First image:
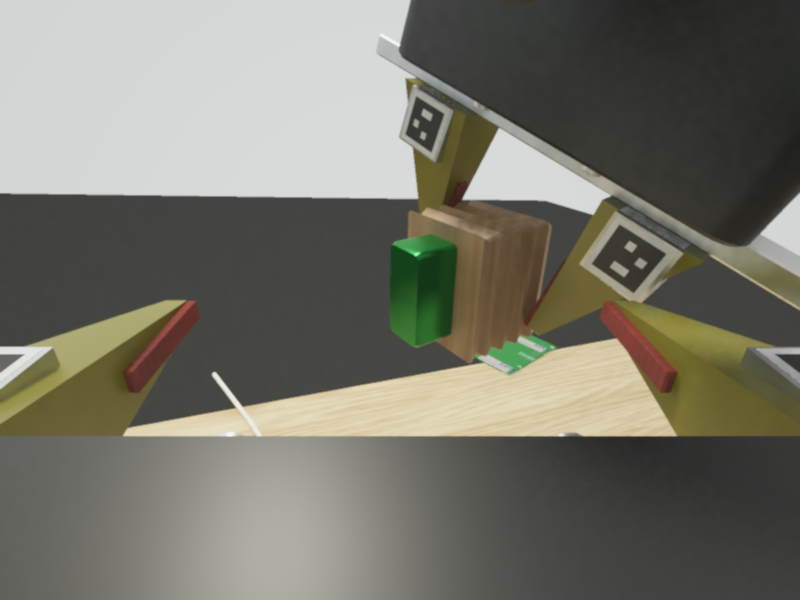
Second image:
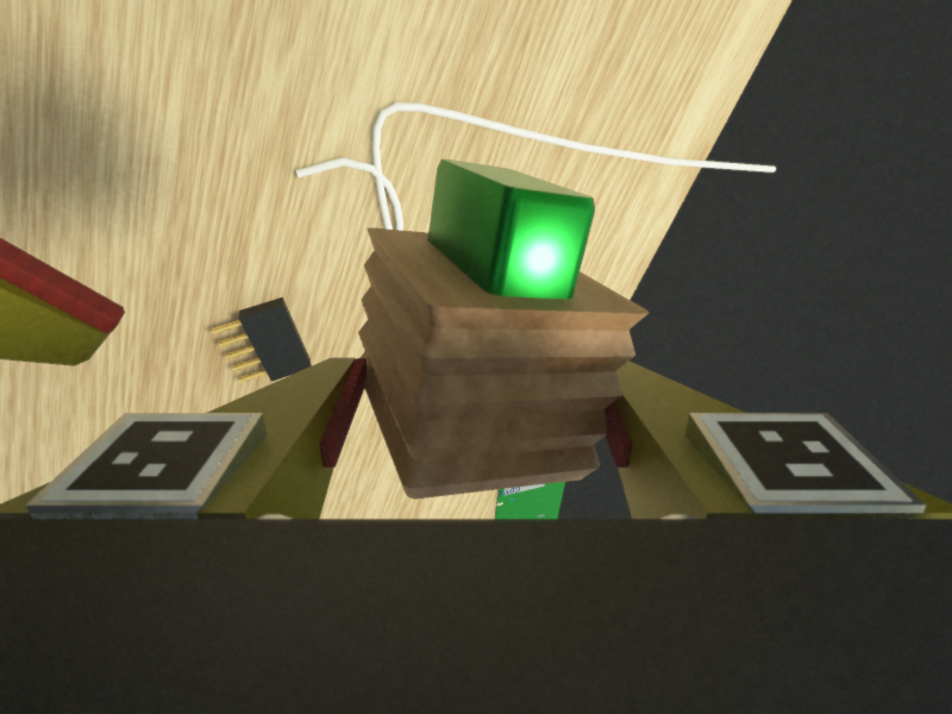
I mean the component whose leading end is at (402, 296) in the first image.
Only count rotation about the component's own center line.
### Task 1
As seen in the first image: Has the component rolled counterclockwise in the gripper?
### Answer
Yes
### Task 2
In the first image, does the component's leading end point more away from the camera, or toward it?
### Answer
Toward
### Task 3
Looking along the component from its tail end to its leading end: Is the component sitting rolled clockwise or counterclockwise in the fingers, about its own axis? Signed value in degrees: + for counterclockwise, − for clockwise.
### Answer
-22
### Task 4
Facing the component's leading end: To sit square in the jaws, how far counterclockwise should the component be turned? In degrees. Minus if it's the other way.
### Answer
-22
